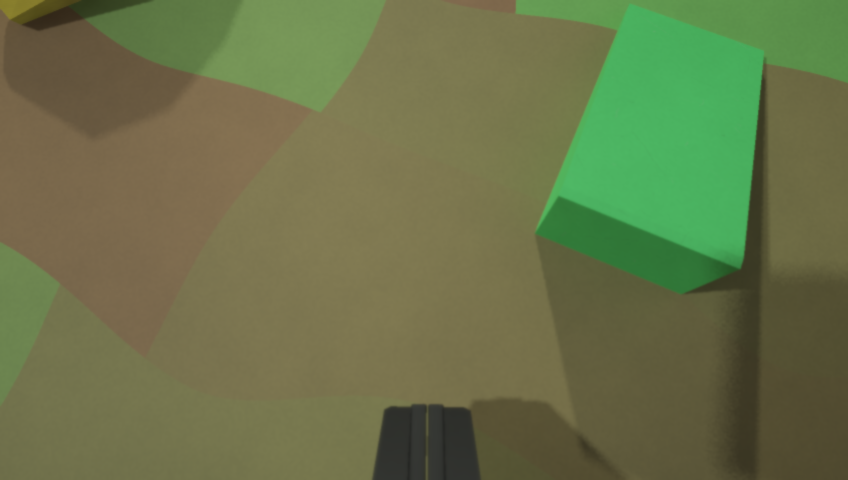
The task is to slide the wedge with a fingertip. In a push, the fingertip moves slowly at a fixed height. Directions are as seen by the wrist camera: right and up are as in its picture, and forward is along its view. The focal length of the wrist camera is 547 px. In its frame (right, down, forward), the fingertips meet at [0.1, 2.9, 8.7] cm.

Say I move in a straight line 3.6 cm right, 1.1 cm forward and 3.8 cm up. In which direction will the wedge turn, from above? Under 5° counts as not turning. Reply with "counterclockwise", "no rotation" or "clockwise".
no rotation

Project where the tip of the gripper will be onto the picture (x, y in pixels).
[627, 189]

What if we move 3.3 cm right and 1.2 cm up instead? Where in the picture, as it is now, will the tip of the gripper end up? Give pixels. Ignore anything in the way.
[634, 348]

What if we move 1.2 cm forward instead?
[426, 401]

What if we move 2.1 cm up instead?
[427, 294]
